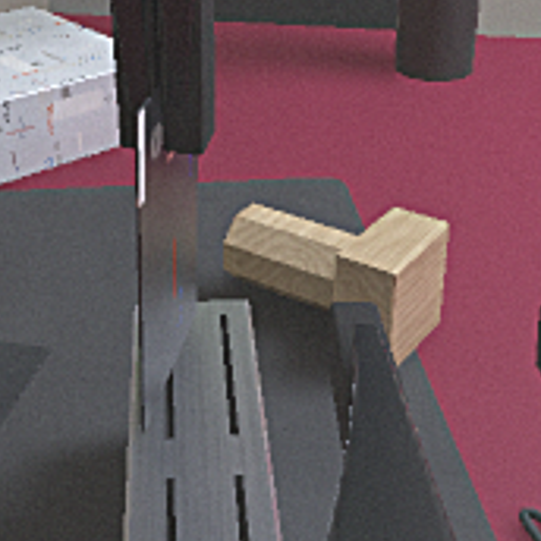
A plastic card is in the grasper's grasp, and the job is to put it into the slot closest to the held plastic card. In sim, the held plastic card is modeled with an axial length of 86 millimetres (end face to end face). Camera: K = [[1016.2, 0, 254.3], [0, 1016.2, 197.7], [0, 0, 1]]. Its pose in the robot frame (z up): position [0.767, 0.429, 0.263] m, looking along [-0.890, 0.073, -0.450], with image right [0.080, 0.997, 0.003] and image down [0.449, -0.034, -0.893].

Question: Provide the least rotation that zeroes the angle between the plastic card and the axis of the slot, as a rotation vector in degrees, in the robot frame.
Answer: [2, -1, 0]
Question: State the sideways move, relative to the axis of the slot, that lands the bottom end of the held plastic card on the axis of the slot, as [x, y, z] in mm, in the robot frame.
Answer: [0.0, -0.4, 0.0]
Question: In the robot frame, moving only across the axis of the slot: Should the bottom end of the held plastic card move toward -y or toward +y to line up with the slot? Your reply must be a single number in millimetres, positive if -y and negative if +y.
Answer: 0.4
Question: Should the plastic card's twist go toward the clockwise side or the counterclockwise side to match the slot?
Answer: counterclockwise
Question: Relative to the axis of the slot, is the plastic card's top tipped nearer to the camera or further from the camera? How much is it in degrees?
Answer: nearer, 1 degree
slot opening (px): [169, 372]
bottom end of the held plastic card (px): [170, 368]
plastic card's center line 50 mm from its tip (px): [170, 206]
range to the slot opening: 28.3 cm
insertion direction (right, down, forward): [0.00, 0.89, 0.45]
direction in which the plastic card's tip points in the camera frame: [-0.04, 0.89, 0.46]
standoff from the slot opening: 1.4 mm
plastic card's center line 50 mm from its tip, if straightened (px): [163, 205]
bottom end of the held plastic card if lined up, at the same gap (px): [169, 368]
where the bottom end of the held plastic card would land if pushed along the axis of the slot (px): [170, 372]
